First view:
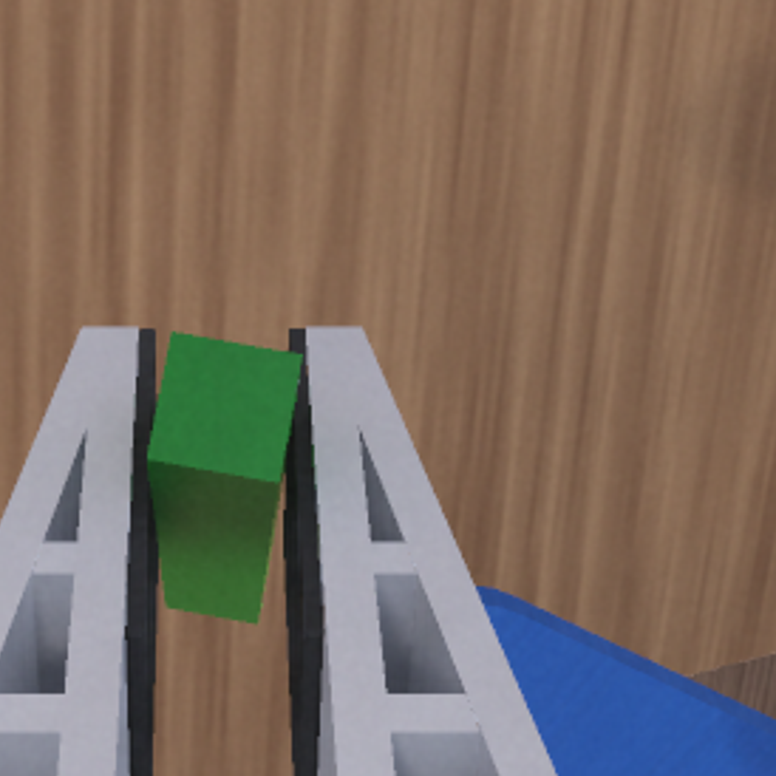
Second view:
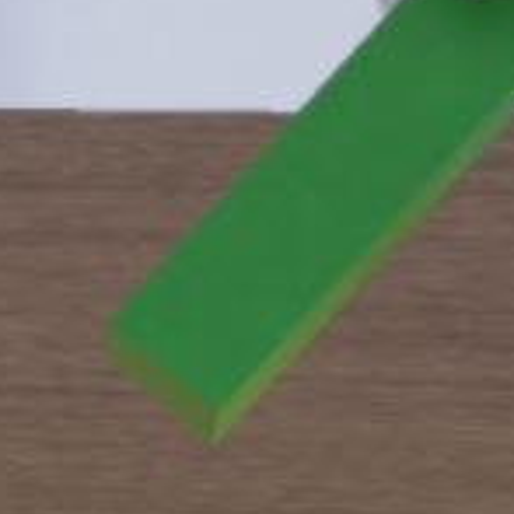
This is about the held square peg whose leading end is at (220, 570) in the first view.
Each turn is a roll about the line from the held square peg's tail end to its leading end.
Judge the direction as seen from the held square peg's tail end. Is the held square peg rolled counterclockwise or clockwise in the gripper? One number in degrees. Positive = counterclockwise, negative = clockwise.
-10

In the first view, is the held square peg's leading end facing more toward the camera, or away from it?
Away
